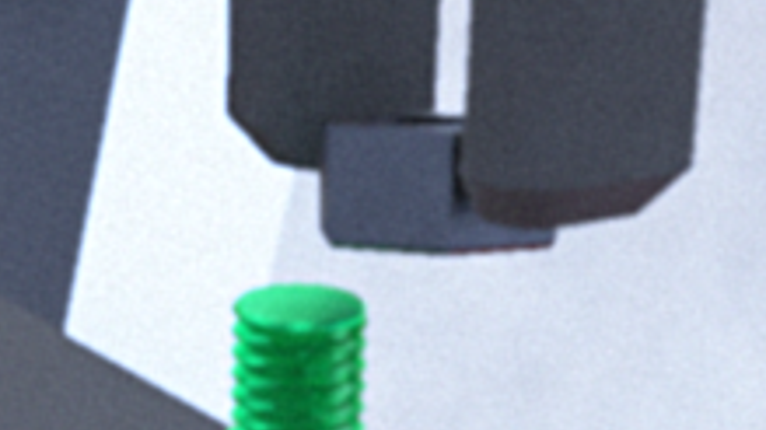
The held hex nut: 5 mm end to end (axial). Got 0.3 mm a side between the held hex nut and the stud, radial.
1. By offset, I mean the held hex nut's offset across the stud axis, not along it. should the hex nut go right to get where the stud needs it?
no
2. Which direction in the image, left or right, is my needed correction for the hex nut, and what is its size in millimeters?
Left, 6 mm
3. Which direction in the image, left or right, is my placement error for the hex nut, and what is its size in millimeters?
Right, 6 mm
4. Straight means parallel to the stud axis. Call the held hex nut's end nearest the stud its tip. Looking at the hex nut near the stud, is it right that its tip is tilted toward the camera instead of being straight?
Yes
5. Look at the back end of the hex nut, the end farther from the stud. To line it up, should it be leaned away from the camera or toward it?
Toward it
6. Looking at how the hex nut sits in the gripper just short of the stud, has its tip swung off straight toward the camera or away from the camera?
Its tip has swung 10.1° toward the camera.
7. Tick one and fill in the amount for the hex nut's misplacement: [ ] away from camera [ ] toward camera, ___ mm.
Away from camera, 3 mm
